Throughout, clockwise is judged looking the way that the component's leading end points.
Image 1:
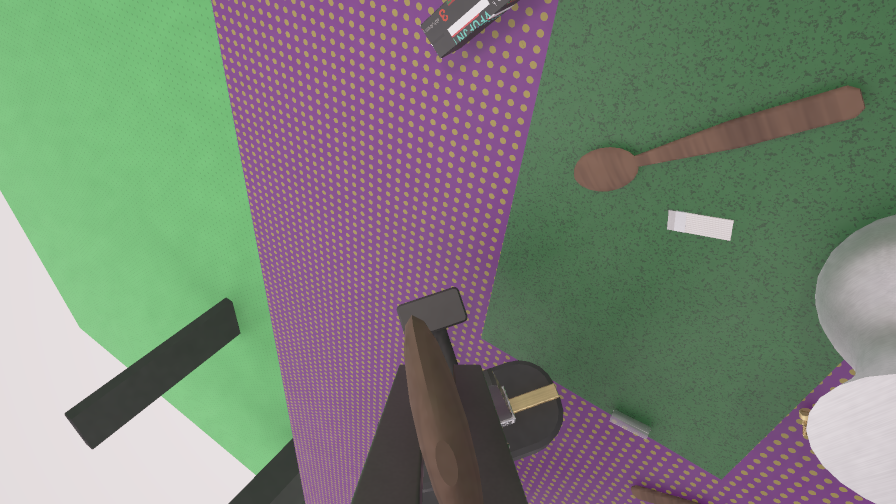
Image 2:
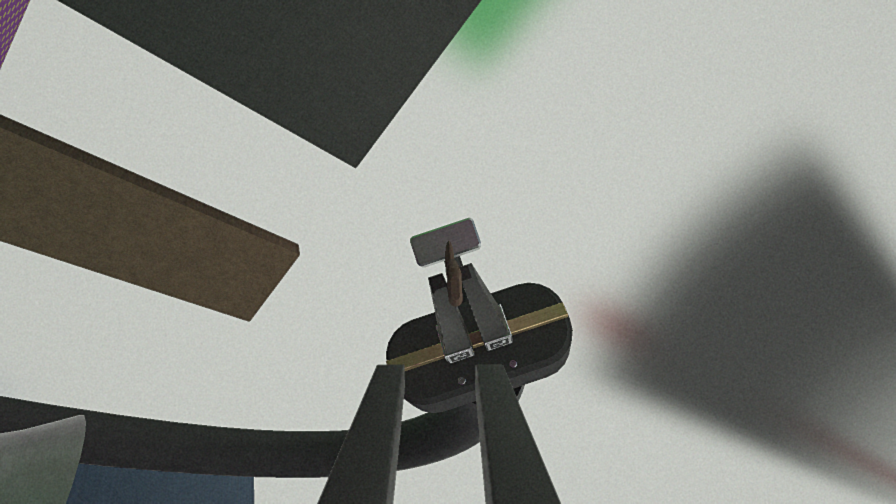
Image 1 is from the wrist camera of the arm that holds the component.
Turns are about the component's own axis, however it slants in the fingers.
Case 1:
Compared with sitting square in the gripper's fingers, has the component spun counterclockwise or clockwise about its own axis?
Counterclockwise
